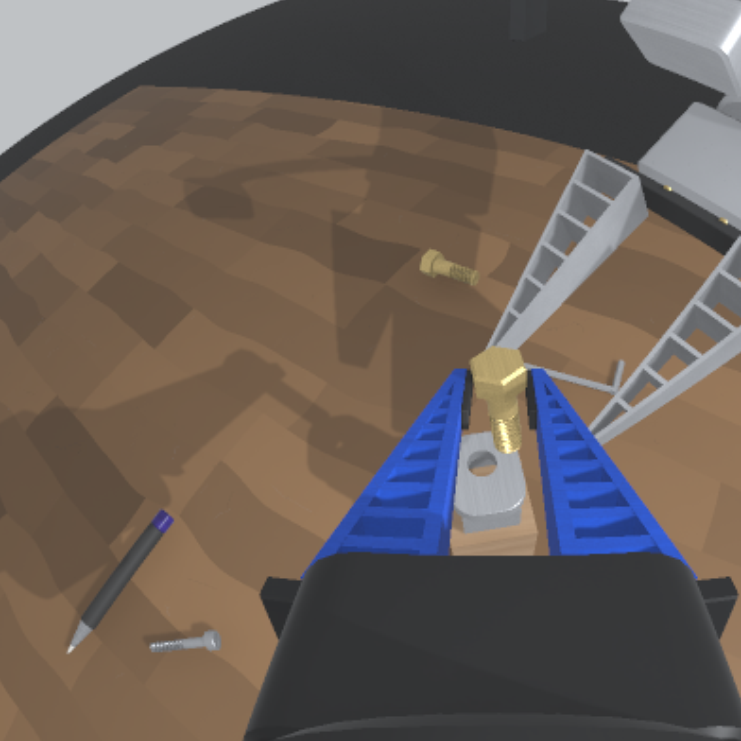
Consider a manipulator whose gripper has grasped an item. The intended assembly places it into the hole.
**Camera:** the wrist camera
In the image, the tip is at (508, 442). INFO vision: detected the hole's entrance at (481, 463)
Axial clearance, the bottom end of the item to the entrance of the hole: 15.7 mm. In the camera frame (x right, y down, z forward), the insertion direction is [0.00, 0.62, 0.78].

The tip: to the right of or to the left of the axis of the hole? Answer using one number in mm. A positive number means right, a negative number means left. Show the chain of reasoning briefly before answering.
Tip at (508, 442), hole at (481, 463)
Gap along the axis ≈ 15.7 mm
Pushed straight in, it lands at (507, 460)
Its miss has a component of 25.6 px right
Scale that way ≈ 2.27 px/mm
Offset = 25.6 / 2.27 = 11.3 mm
=> +11.3

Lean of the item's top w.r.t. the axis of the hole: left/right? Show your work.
Tip at (508, 442)
30 mm back along its center line: (501, 393)
If it were straight, that would be at (509, 402)
The difference has a component of 7.8 px left
At about 2.69 px/mm, that's 7.8 / 2.69 = 2.9 mm
Its top leans asin(2.9 / 30) = 6° that way, so its tip points right
=> Left

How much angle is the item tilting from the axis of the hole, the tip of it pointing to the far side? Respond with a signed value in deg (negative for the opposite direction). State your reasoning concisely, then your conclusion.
Tip at (508, 442)
30 mm back along its center line: (501, 393)
If it were straight, that would be at (509, 402)
The difference has a component of 10.3 px to the far side
At about 2.21 px/mm, that's 10.3 / 2.21 = 4.7 mm
Its top leans asin(4.7 / 30) = 9° that way, so its tip points to the near side
=> -9
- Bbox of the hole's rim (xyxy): [467, 450, 496, 476]
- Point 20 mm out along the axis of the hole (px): (480, 440)
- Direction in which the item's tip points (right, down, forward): [0.10, 0.73, 0.67]
